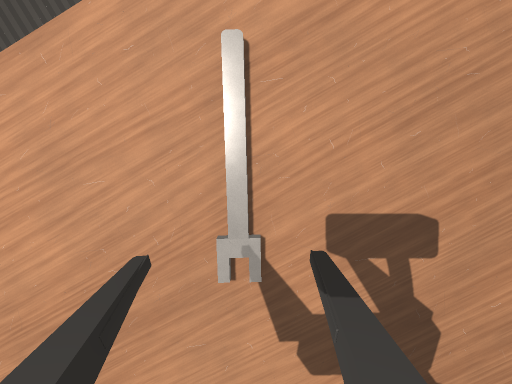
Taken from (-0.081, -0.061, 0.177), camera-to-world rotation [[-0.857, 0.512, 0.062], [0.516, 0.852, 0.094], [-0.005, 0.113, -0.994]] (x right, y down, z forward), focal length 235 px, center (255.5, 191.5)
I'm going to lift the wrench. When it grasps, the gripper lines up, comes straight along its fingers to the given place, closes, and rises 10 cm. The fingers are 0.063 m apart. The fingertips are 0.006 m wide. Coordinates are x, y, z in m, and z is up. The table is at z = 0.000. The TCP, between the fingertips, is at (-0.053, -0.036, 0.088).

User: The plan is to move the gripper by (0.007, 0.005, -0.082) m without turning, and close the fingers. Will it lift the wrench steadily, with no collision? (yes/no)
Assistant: yes
